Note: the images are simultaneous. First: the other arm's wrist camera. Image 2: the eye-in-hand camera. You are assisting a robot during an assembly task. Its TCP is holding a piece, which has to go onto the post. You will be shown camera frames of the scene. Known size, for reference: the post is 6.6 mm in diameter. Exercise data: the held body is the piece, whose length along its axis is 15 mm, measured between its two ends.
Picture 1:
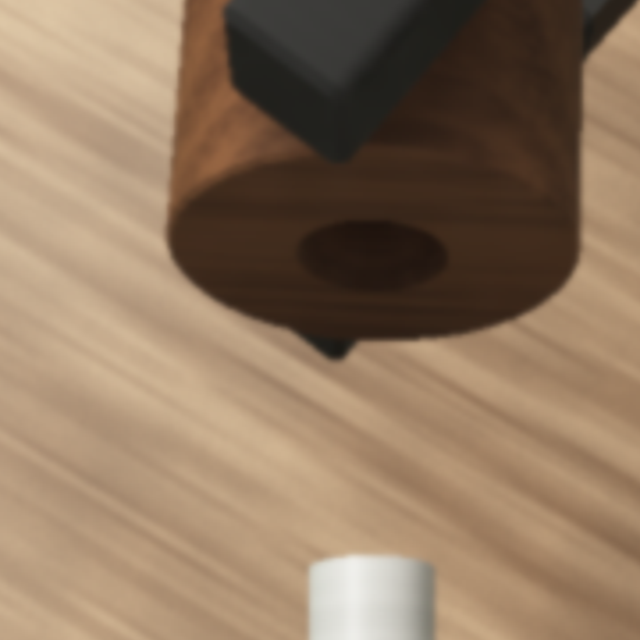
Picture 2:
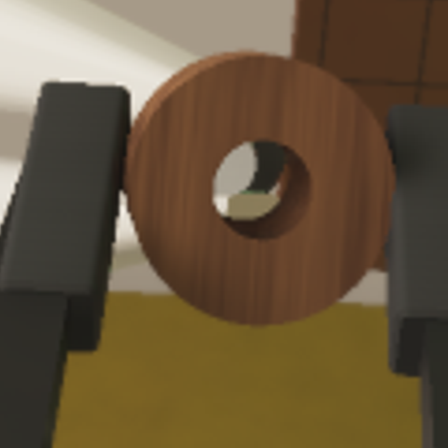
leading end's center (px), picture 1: (372, 256)
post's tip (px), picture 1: (372, 569)
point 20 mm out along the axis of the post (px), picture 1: (370, 208)
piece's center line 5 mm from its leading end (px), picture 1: (375, 175)
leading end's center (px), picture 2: (244, 173)
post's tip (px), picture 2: (223, 164)
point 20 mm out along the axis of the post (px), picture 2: (220, 171)
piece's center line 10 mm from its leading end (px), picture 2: (256, 184)
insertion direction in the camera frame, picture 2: [0.01, 0.12, 0.99]
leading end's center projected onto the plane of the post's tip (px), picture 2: (244, 166)
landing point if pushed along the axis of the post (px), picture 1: (373, 577)

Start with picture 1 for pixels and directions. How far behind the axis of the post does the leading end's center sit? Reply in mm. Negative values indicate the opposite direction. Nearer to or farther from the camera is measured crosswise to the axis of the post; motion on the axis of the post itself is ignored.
+2.2

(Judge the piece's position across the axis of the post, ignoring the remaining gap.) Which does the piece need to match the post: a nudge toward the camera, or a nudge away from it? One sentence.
It needs a nudge toward the camera.

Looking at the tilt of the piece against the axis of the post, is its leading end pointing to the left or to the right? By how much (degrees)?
2° left

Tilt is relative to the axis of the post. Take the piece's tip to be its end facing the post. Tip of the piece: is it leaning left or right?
Left.

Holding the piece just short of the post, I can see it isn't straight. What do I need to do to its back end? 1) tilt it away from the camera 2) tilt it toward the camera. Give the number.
2

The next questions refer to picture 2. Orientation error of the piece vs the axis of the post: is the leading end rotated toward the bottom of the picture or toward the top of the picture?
up

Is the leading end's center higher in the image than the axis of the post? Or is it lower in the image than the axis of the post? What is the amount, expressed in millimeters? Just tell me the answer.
0.3 mm lower
